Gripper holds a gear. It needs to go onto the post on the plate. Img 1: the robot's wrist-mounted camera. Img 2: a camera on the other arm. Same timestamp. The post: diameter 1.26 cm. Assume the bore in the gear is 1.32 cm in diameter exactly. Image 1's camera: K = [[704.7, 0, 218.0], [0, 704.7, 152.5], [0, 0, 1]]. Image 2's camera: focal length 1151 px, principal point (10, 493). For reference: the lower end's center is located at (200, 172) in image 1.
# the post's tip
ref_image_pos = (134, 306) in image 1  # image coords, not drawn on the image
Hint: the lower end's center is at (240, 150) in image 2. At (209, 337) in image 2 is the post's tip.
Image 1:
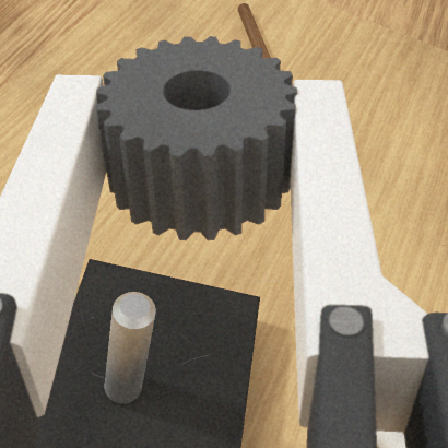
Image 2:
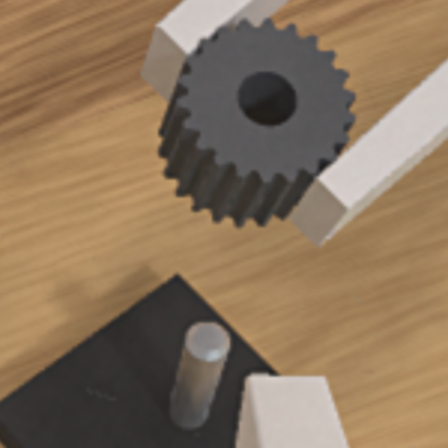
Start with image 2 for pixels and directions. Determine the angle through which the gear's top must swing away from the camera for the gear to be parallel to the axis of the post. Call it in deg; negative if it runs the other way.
7

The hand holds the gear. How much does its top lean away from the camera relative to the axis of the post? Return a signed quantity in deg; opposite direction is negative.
-7

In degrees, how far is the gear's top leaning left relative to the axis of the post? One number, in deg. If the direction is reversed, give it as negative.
-8

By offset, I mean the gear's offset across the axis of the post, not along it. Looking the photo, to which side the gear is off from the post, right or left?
Left

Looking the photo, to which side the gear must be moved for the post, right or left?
Right

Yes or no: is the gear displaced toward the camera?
No

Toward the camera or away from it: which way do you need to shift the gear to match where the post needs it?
Toward
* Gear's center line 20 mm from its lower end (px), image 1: (197, 98)
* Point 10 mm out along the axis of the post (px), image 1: (137, 286)
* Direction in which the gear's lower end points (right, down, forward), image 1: [0.01, 0.75, 0.66]
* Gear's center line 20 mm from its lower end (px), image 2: (264, 104)
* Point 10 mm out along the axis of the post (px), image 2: (214, 319)
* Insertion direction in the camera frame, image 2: [0.02, 0.37, 0.93]
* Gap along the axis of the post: 66.5 mm
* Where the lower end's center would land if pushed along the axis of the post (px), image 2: (201, 299)
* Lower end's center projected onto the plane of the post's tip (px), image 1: (166, 334)
